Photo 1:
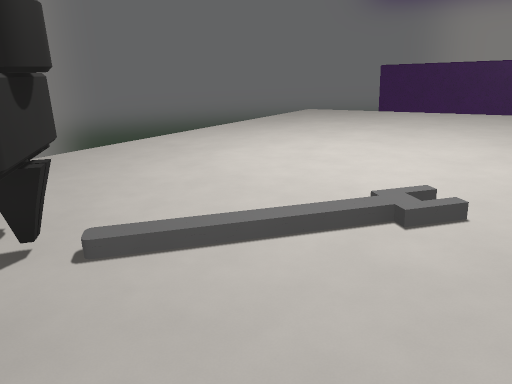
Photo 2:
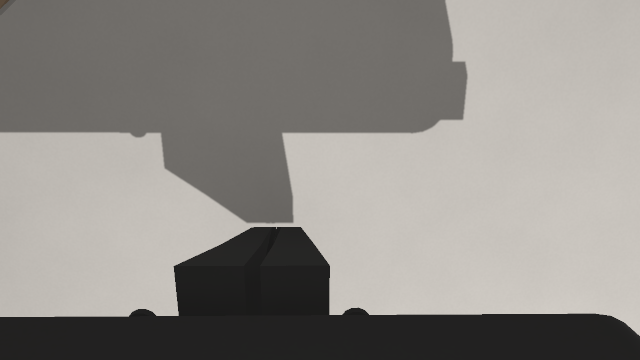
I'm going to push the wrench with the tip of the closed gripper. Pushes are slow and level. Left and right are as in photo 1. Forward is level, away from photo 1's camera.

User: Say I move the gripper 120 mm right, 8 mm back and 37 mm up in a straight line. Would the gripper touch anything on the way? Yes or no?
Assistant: No
